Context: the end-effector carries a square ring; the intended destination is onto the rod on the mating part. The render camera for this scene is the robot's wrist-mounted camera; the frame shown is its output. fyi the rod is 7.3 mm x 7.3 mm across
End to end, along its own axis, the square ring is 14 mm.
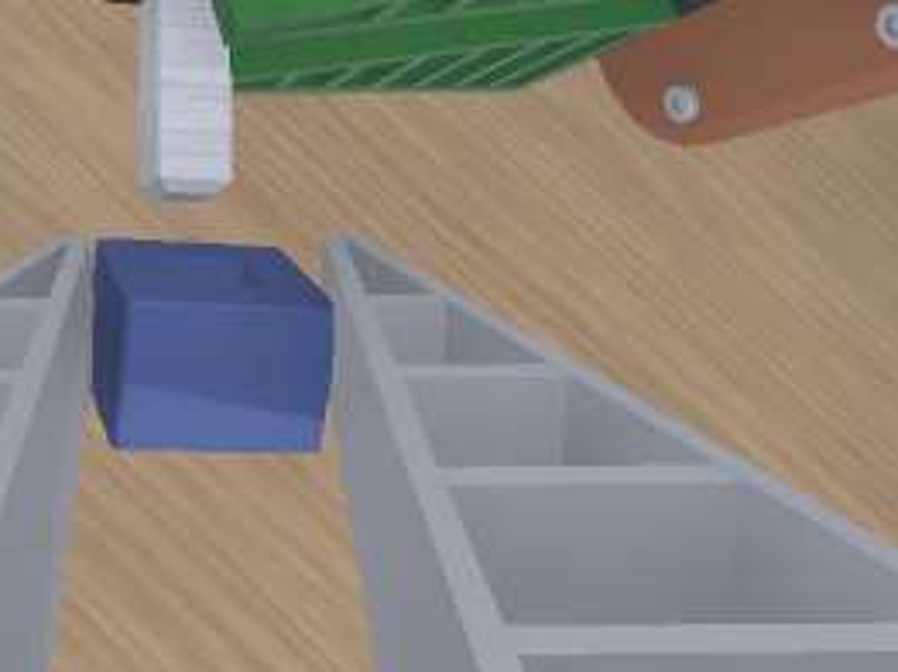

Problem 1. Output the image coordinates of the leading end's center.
(212, 270)

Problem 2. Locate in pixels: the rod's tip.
(184, 197)

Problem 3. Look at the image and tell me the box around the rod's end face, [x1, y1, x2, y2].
[154, 192, 216, 202]

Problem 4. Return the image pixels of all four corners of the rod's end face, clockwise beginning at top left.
(154, 200), (168, 192), (216, 194), (200, 202)

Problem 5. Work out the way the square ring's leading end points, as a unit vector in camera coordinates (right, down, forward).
[0.12, -0.97, -0.19]

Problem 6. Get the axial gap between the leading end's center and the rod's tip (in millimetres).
7.1 mm

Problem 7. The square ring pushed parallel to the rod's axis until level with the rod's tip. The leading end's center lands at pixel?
(211, 199)

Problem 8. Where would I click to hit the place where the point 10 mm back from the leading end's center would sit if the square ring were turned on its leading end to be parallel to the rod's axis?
(213, 375)

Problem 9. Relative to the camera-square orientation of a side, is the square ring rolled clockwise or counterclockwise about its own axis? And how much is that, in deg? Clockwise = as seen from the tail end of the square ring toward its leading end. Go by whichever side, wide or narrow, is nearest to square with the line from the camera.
Clockwise, 16 degrees

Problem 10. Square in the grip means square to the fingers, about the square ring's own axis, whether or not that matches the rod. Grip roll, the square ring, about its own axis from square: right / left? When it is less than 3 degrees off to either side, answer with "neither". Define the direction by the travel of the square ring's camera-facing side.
Right

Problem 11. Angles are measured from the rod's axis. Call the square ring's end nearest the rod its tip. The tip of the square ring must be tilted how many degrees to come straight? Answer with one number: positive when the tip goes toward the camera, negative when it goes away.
-24°

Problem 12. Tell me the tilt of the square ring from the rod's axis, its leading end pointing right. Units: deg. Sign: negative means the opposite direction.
8

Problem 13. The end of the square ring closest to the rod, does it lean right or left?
It leans right.
